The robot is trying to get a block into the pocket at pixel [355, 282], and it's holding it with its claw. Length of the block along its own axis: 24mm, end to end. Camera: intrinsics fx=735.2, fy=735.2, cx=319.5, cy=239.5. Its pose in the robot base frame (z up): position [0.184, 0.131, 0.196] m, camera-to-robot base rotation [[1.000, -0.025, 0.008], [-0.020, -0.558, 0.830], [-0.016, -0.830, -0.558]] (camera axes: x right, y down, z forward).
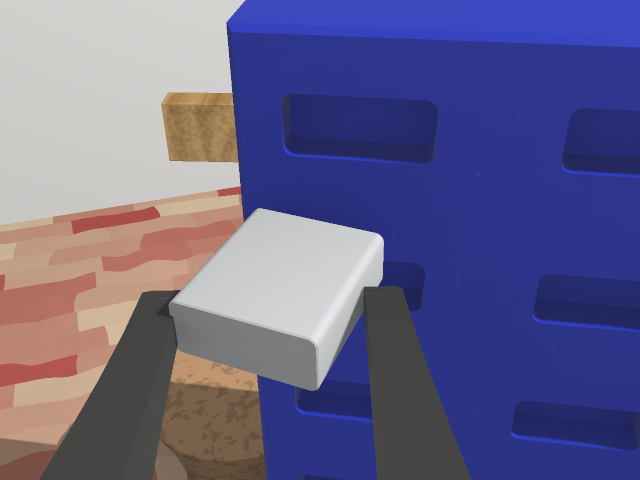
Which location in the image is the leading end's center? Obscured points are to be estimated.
[317, 244]

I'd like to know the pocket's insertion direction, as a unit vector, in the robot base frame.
[0.18, 0.98, 0.00]

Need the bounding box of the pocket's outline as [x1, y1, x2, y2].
[288, 252, 426, 312]

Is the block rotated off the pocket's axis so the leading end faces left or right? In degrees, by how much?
13° right

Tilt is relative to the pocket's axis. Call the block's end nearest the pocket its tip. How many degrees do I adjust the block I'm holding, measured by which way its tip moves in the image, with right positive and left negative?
-13°

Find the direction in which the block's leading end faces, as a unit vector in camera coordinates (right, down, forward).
[0.39, -0.53, 0.75]

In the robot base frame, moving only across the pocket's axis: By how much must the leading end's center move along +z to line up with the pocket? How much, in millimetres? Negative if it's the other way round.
-9.3

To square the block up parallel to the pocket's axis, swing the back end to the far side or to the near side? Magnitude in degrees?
3° to the near side

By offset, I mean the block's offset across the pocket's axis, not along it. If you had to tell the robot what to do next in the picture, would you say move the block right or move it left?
I'd say move it right.

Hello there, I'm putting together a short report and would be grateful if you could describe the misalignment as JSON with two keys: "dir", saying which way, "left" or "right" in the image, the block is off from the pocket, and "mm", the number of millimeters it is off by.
{"dir": "left", "mm": 7.0}

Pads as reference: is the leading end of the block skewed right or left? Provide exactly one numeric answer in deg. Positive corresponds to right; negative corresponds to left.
+24

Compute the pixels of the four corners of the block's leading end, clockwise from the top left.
[253, 205], [384, 234], [382, 283], [257, 253]

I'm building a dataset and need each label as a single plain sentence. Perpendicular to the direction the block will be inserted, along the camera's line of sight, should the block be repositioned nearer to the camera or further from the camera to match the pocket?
It should be repositioned further from the camera.

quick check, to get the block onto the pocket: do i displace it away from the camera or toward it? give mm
away from the camera, 8.1 mm

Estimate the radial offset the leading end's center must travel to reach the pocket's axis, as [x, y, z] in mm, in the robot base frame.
[5.2, -1.0, -9.3]

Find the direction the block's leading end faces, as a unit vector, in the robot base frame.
[0.41, 0.91, 0.01]

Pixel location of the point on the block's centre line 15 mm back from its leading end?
[272, 305]

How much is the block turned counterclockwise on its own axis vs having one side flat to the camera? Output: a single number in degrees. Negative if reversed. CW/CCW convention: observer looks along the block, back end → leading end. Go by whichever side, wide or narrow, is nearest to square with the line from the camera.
+31

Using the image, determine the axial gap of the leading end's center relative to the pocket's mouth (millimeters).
3.6

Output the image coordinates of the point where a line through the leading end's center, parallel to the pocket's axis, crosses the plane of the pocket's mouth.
[321, 230]

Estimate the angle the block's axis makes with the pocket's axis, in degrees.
14
